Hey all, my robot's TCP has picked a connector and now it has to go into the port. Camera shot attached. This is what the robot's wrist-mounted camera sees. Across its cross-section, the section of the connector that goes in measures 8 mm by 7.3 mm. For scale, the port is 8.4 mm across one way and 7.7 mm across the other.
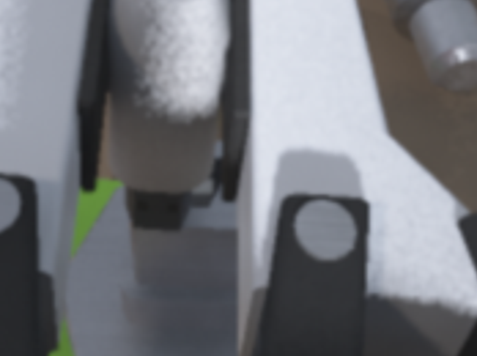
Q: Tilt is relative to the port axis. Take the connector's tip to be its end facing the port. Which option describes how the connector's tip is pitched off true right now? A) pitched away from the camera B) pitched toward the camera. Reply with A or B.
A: A
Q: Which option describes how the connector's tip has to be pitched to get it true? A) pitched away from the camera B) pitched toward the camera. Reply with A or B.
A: B
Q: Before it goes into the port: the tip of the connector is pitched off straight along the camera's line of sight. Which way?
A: Away from the lens
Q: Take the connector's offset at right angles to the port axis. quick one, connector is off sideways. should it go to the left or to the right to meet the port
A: to the right
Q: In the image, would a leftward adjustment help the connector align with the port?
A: No
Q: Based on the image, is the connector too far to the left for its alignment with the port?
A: Yes
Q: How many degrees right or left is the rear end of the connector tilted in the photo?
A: 4° right.
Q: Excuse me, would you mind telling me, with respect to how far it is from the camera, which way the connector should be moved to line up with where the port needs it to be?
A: Farther from the camera
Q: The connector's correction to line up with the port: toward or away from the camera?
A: Away
